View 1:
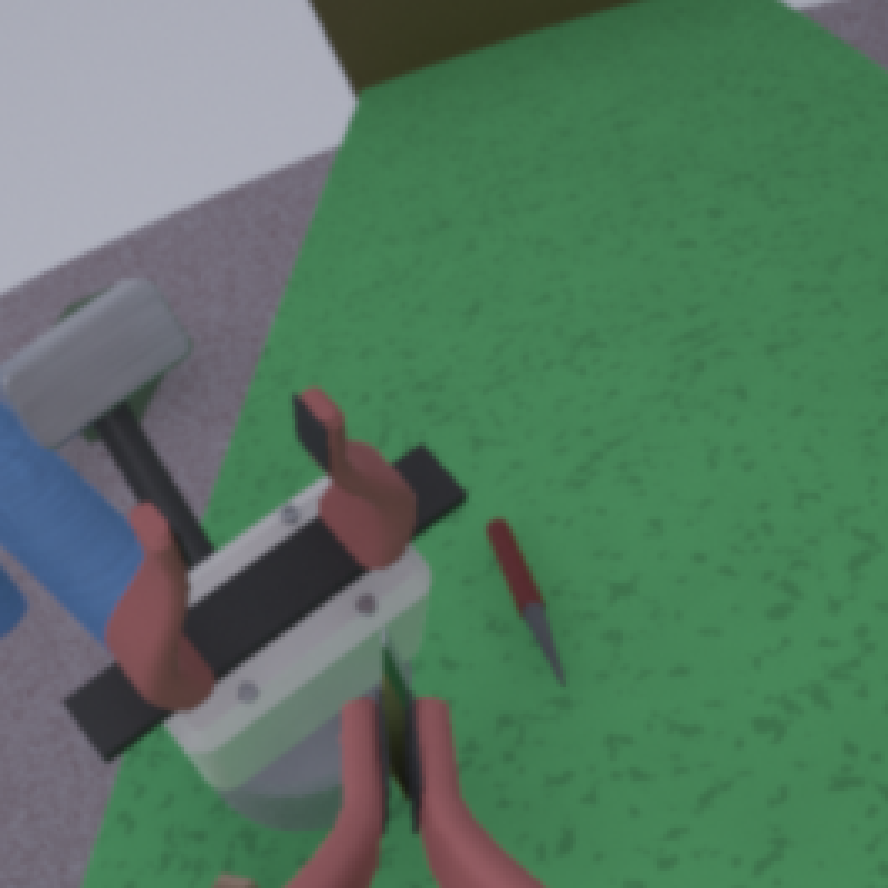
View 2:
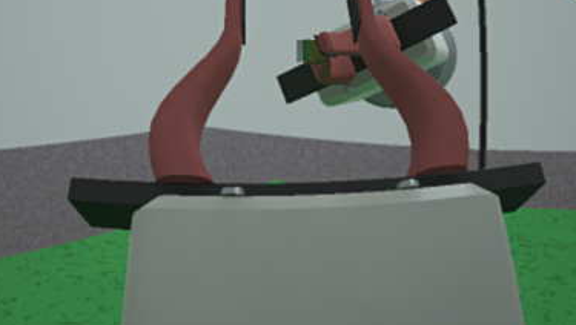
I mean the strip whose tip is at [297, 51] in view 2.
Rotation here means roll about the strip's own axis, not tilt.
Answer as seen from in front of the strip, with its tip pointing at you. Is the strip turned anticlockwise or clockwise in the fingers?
clockwise
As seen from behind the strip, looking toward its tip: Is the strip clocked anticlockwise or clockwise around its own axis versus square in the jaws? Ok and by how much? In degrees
anticlockwise, 23.9°
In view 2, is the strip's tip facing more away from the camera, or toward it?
toward
